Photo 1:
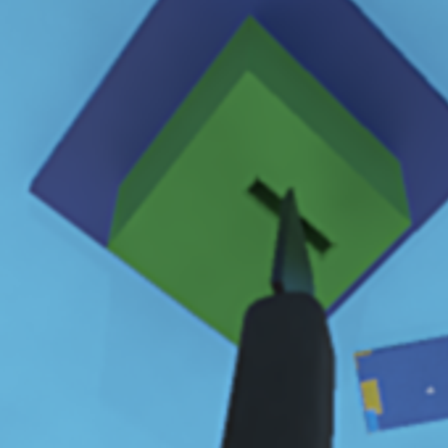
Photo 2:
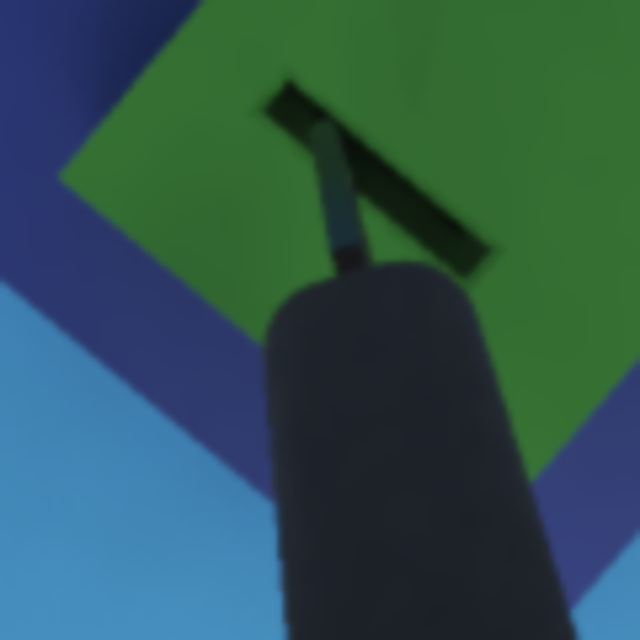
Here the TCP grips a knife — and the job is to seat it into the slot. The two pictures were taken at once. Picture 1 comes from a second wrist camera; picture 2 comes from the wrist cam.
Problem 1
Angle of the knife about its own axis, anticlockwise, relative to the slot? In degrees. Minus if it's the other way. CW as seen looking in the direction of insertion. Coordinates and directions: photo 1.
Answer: -35
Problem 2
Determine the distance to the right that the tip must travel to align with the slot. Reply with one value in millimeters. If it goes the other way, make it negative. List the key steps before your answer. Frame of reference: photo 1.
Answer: Tip at (300, 231), slot at (291, 219)
Gap along the axis ≈ 8.7 mm
Pushed straight in, it lands at (299, 208)
Its miss has a component of 9.1 px to the right
Scale that way ≈ 5.31 px/mm
Offset = 9.1 / 5.31 = 1.7 mm
So: -1.7
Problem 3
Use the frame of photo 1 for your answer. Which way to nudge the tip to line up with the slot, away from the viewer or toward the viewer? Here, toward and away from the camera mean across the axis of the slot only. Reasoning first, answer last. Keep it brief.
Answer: Tip at (300, 231), slot at (291, 219)
Gap along the axis ≈ 8.7 mm
Pushed straight in, it lands at (299, 208)
Its miss has a component of 10.4 px toward the viewer
Scale that way ≈ 5.2 px/mm
Offset = 10.4 / 5.2 = 2.0 mm
So: Away
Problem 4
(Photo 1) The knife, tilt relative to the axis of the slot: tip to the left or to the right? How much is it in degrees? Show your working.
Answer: Tip at (300, 231)
50 mm back along its center line: (287, 367)
If it were straight, that would be at (308, 395)
The difference has a component of 19.8 px to the left
At about 6.76 px/mm, that's 19.8 / 6.76 = 2.9 mm
Its rear end leans asin(2.9 / 50) = 3° that way, so its tip points to the right
So: Right, 3 deg
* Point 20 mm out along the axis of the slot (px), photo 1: (293, 274)
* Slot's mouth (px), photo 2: (376, 182)
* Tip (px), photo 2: (352, 228)
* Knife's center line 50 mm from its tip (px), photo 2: (394, 435)
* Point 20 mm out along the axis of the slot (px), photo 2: (373, 220)
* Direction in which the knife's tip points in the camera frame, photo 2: [-0.07, -0.28, 0.96]
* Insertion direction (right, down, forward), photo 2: [-0.01, -0.18, 0.98]
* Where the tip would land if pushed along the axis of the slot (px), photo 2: (355, 211)
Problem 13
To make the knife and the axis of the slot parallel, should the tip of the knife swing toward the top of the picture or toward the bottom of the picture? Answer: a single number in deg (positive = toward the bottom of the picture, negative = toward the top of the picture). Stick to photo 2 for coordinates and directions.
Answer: 5
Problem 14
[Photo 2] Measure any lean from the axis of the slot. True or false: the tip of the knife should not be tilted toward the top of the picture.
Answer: True
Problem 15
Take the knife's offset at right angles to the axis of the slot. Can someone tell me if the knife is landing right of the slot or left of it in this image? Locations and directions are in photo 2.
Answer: It's landing left of it.
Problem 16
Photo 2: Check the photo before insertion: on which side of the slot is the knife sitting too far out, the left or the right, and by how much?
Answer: The left, 1.6 mm
